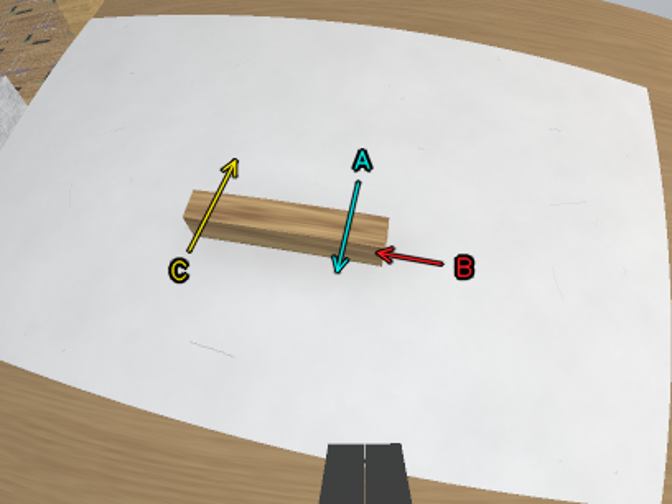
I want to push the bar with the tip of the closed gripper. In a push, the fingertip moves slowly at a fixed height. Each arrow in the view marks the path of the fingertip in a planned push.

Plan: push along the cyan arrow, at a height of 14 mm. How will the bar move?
It slides, and turns clockwise by about 35° (seen from above).
